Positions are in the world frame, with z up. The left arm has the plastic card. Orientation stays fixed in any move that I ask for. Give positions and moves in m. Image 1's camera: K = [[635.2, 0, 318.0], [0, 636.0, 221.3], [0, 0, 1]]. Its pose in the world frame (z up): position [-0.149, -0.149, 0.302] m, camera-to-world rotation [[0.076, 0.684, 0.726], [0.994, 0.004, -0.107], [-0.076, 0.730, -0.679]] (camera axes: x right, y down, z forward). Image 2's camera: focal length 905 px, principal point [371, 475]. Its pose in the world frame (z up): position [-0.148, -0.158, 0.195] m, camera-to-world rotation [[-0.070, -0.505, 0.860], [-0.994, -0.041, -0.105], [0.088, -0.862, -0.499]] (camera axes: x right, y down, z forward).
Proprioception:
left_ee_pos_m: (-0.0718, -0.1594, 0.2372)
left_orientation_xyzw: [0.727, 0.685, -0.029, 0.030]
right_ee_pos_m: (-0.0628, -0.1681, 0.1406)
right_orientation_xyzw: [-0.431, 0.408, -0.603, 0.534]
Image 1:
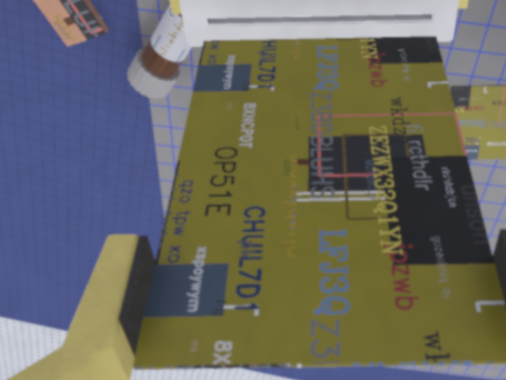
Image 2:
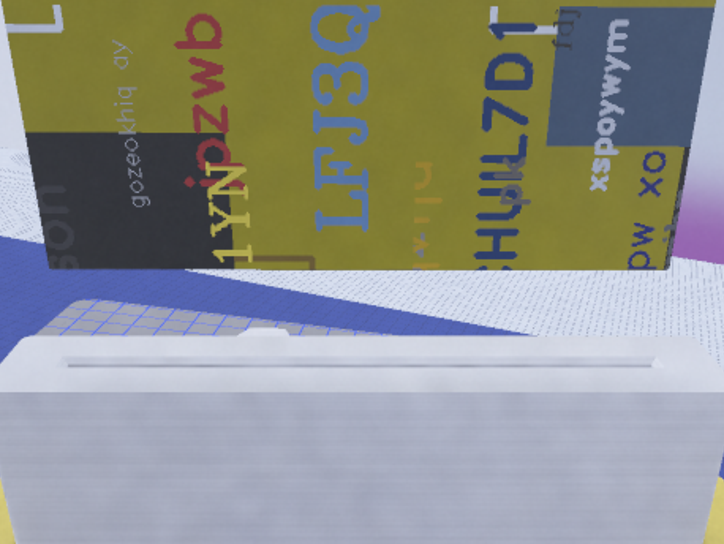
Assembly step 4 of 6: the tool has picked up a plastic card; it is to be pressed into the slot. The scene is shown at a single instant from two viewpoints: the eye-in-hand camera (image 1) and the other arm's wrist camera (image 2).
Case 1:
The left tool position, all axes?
(-0.0718, -0.1594, 0.2372)

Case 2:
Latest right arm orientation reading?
[-0.431, 0.408, -0.603, 0.534]

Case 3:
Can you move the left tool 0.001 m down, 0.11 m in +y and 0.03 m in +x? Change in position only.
(0.0300, 0.1100, -0.0010)
